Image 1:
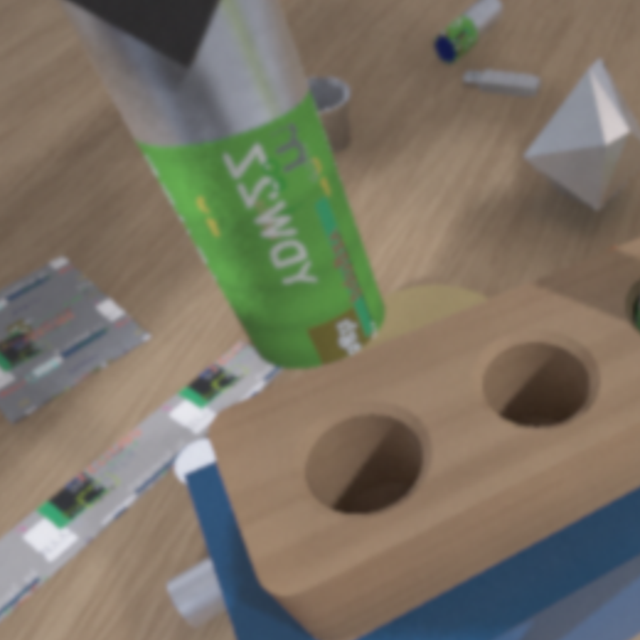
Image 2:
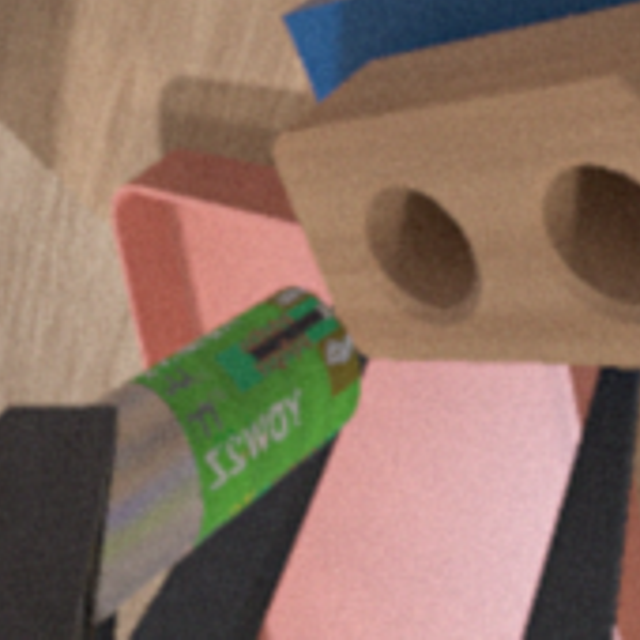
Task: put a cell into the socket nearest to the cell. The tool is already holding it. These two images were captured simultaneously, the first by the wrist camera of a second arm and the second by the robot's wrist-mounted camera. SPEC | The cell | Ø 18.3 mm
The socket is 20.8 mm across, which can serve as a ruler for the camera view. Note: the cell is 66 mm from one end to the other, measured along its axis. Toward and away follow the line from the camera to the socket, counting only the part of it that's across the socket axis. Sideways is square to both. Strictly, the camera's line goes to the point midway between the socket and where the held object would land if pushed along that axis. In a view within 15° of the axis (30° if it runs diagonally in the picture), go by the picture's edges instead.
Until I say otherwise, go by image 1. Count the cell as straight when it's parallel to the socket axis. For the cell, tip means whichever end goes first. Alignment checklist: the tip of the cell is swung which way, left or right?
right
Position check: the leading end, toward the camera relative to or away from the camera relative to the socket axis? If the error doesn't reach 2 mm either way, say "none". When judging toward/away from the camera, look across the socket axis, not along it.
Away
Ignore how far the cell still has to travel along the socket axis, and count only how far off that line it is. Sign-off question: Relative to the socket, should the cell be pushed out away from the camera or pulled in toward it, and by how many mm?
In toward the camera, 2.9 mm
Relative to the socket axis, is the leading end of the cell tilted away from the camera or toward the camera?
Toward
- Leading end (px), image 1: (321, 327)
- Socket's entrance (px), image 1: (362, 456)
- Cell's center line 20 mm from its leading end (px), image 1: (258, 186)
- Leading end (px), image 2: (311, 355)
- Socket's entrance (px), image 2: (413, 253)
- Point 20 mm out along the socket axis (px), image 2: (344, 333)
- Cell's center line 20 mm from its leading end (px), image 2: (204, 429)
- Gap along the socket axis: 28.7 mm
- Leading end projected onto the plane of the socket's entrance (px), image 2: (414, 236)
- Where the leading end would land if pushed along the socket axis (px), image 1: (366, 440)
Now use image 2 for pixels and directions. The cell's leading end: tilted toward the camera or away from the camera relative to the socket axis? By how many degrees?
Away, 5°
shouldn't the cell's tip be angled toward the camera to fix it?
yes
